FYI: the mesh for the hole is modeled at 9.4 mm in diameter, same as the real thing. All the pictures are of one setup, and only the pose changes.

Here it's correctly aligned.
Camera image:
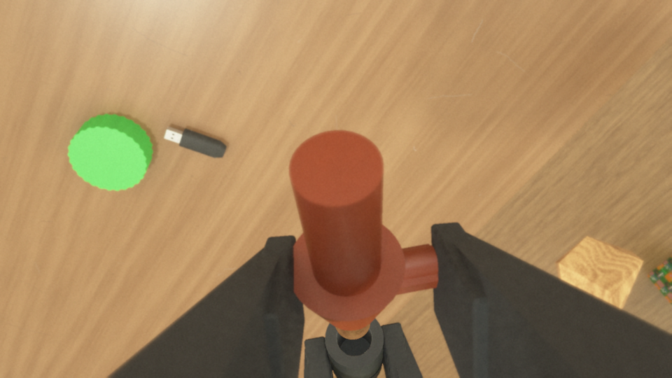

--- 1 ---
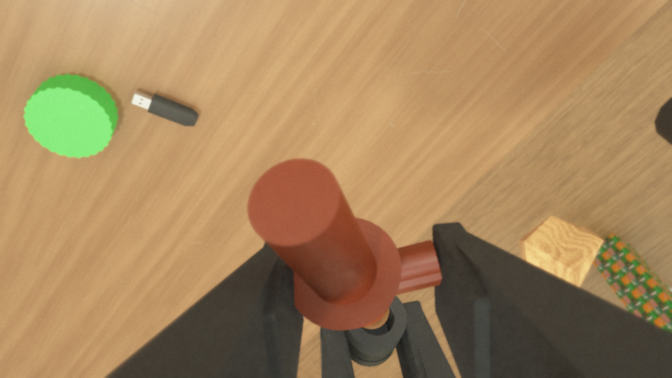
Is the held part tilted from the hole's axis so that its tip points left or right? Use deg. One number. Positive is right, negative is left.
12.9
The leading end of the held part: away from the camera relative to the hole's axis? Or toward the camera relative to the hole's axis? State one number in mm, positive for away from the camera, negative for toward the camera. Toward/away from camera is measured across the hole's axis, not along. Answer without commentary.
-0.5
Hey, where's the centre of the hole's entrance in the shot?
(376, 316)
